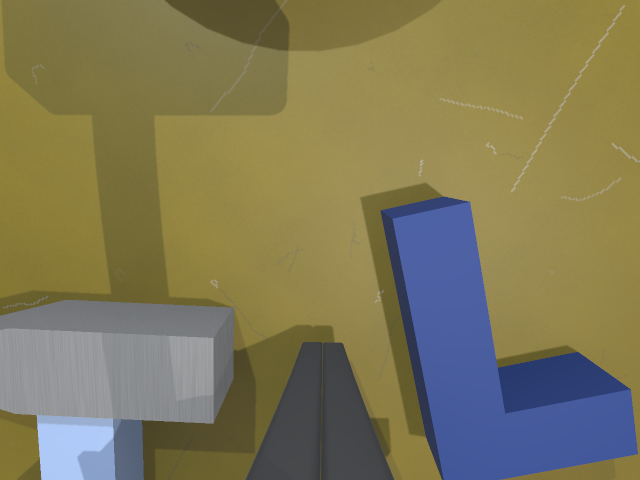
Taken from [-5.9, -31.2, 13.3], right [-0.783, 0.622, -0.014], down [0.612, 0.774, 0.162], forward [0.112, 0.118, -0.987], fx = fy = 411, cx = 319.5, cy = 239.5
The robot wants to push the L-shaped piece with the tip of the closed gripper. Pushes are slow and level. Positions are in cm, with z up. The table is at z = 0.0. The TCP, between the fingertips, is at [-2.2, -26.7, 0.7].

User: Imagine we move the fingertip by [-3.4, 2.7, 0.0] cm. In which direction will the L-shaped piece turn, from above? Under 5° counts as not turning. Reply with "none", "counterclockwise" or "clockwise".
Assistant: none
